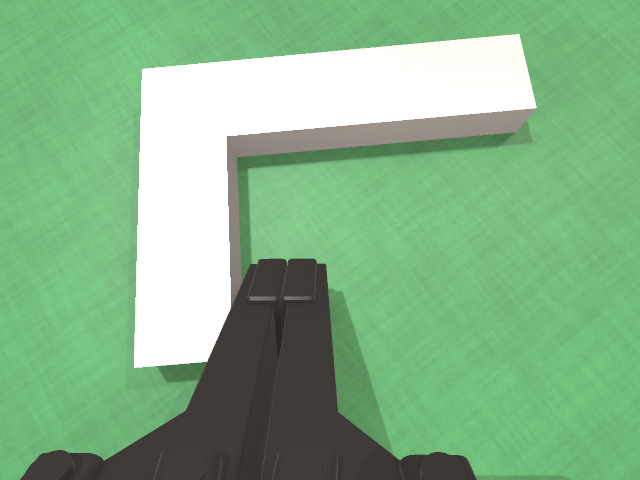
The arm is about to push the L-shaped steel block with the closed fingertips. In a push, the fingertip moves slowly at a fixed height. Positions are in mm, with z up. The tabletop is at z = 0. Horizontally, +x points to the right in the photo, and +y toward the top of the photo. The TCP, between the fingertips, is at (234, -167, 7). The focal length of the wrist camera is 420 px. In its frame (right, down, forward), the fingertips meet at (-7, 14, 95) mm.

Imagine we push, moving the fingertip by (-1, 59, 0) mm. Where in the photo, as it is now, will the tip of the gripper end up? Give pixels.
(289, 72)

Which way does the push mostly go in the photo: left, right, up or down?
up

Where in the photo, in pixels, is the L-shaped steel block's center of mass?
(286, 150)

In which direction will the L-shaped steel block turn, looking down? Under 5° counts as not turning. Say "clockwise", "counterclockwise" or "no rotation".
no rotation
